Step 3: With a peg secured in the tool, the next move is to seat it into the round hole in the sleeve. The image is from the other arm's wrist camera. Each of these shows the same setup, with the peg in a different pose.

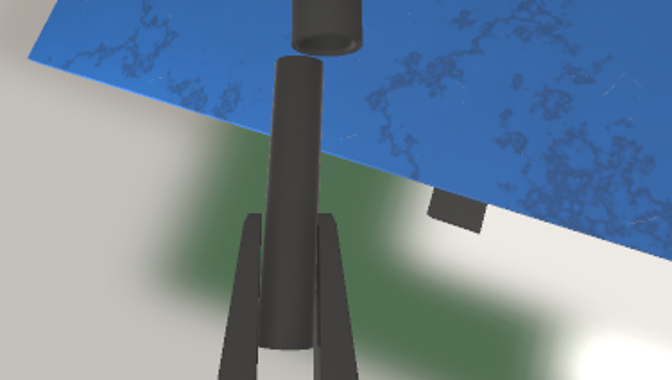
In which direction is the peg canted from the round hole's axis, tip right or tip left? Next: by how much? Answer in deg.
right, 2 degrees

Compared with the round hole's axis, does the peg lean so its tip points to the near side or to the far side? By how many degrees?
far side, 1 degree

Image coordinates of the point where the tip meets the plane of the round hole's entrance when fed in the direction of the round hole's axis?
(299, 52)

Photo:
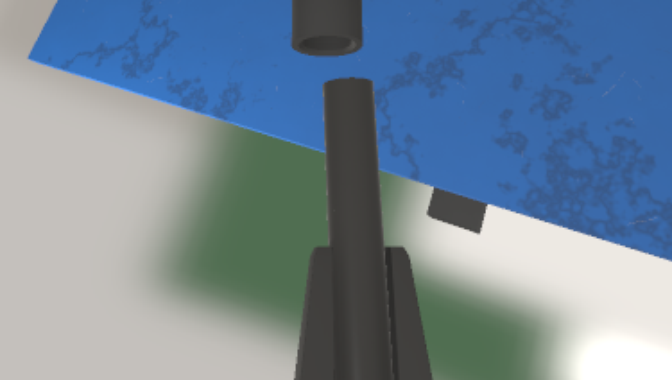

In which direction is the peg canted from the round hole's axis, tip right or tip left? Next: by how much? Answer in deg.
left, 2 degrees

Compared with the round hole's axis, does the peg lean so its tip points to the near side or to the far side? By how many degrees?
near side, 1 degree

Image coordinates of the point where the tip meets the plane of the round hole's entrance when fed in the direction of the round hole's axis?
(347, 45)

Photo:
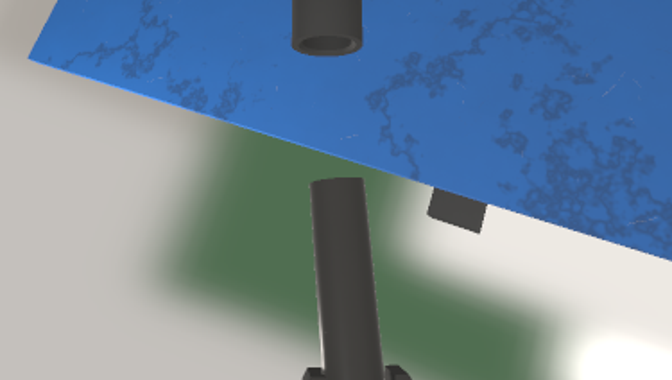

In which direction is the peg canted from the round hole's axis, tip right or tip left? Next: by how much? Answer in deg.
left, 4 degrees

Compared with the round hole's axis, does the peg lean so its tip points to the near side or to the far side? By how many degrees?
far side, 2 degrees

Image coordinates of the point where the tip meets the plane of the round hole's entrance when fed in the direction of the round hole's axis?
(335, 40)

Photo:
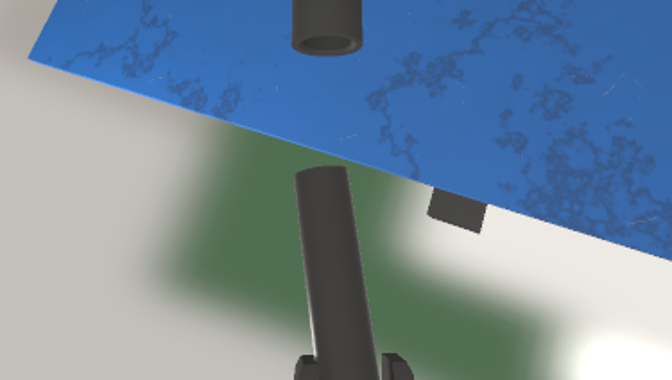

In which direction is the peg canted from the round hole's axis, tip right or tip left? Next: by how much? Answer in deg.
left, 7 degrees

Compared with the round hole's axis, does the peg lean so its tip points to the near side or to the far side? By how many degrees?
far side, 6 degrees

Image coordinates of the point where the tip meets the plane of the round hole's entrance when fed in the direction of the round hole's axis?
(320, 42)

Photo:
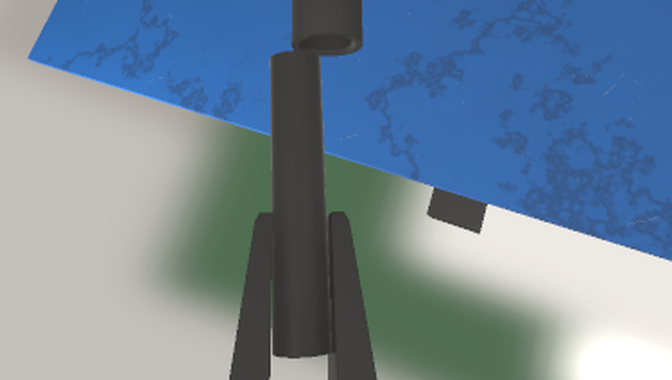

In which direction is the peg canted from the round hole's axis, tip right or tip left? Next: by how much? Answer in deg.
left, 2 degrees

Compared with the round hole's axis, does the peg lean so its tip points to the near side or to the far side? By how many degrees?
0 degrees

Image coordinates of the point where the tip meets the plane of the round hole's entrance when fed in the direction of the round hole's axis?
(295, 45)

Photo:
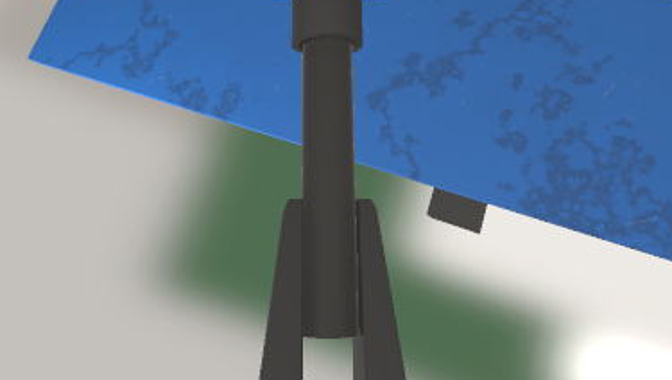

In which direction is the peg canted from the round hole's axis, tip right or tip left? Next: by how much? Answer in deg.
0 degrees

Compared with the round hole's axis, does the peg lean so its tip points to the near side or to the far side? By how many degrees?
0 degrees

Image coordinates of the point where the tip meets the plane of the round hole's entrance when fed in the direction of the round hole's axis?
(327, 45)

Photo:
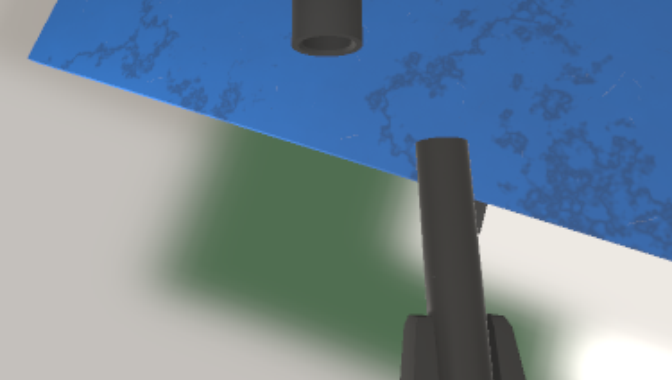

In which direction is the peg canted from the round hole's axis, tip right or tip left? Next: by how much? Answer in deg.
0 degrees

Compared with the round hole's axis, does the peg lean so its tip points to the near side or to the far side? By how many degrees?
far side, 3 degrees

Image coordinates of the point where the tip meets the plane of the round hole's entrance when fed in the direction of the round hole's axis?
(434, 47)

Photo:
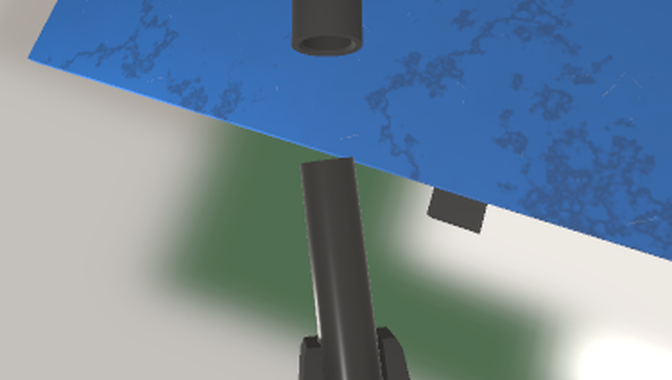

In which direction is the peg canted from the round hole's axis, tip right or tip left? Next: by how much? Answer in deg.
left, 6 degrees

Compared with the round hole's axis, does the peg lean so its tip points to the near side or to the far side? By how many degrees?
near side, 6 degrees

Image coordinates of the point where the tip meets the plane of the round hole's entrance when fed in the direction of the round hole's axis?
(326, 42)
